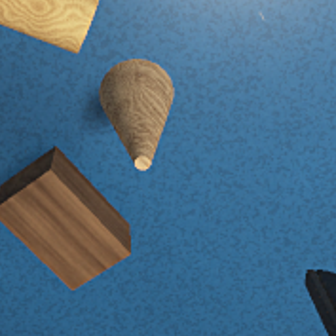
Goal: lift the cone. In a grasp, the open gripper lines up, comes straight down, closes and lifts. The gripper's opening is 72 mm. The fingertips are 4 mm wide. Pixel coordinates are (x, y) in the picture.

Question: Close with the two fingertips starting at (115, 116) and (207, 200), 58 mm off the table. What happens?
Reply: It's held firmly, and lifts cleanly.
